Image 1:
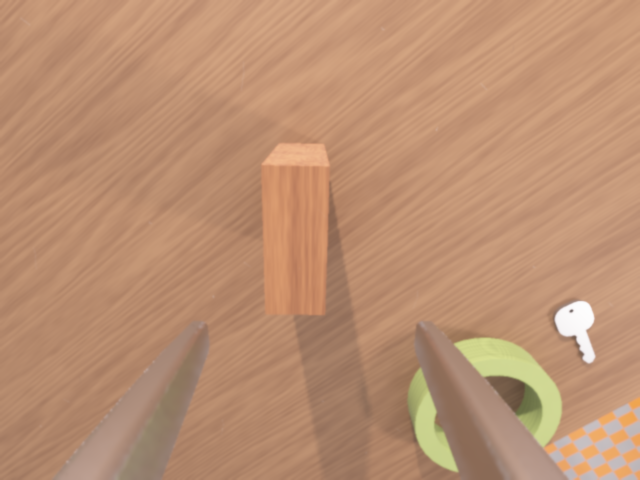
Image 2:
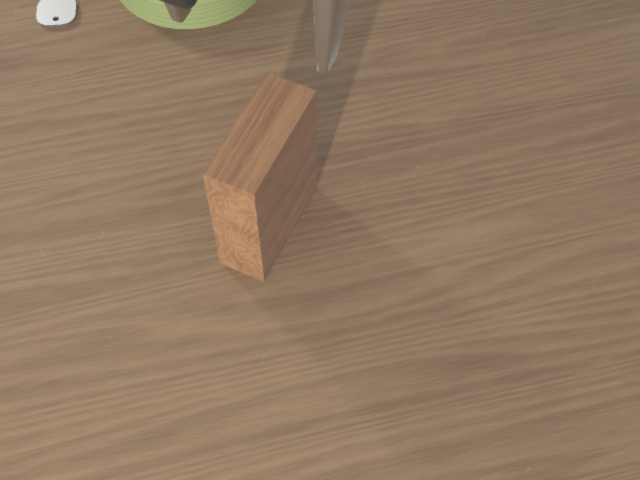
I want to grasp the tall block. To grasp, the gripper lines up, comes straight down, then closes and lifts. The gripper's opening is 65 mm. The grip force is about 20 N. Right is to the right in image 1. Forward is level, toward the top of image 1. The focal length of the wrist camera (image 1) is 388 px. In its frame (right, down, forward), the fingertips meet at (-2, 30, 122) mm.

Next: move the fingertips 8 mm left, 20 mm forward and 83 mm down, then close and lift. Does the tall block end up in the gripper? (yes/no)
yes

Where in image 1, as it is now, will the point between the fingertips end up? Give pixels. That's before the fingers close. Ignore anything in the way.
(296, 207)

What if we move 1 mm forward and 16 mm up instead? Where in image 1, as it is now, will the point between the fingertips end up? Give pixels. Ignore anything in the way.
(312, 363)

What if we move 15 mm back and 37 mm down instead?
(312, 315)
